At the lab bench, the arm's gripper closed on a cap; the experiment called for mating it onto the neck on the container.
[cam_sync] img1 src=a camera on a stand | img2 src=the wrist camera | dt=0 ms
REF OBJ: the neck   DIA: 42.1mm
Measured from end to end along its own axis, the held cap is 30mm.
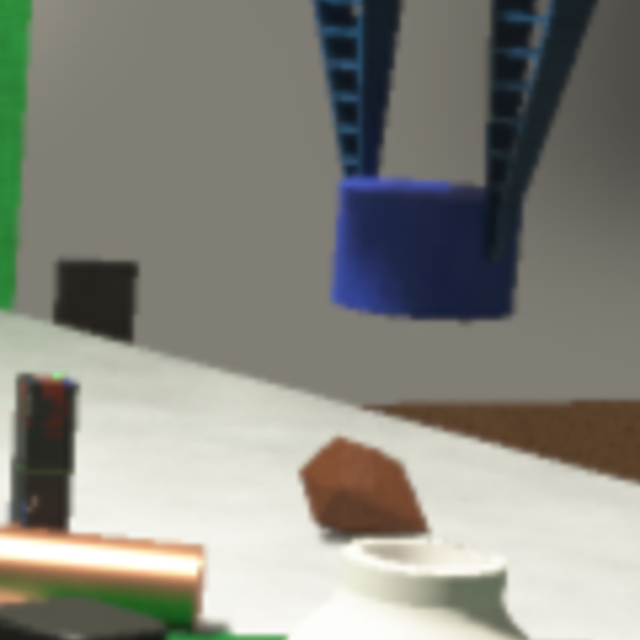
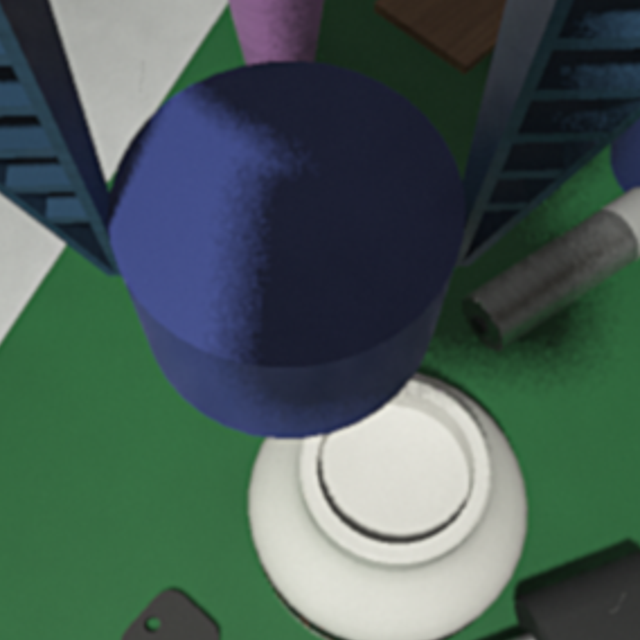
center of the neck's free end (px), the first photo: (425, 554)
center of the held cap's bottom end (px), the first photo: (422, 307)
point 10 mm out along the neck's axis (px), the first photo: (429, 516)
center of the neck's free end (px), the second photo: (395, 465)
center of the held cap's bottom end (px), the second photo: (289, 300)
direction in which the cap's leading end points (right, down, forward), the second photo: [0.01, 0.41, 0.91]
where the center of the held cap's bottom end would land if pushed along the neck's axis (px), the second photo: (298, 424)
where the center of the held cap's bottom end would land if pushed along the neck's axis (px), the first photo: (400, 536)

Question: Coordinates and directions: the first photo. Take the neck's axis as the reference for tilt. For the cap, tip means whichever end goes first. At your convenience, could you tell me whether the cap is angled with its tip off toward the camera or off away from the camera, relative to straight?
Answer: Away

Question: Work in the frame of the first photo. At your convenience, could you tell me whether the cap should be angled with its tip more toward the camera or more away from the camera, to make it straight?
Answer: Toward

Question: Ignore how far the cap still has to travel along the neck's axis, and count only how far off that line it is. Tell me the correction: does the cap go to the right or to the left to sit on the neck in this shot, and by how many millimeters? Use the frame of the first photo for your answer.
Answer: To the right, 7 millimeters

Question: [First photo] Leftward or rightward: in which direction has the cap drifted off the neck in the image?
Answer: Leftward

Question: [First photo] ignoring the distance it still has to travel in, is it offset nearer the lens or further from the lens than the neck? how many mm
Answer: further from the lens, 22 mm
